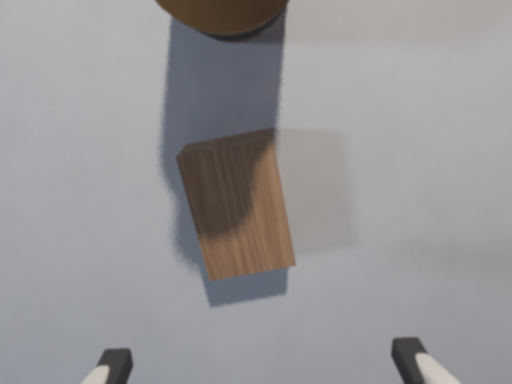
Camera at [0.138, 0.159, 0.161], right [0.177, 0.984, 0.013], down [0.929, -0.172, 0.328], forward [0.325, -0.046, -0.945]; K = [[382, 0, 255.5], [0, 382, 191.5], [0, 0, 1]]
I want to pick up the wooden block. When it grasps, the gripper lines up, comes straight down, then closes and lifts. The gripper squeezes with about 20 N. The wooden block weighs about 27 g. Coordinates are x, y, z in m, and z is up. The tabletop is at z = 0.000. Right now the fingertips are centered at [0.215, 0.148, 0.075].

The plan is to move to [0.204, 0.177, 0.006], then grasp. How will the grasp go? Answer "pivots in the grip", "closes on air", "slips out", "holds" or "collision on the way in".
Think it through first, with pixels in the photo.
Open fingertips: [235, 212] and [400, 205]
Their height above the table: 0.006 m
Way in: a finger hits the wooden block at [216, 221].
Answer: collision on the way in
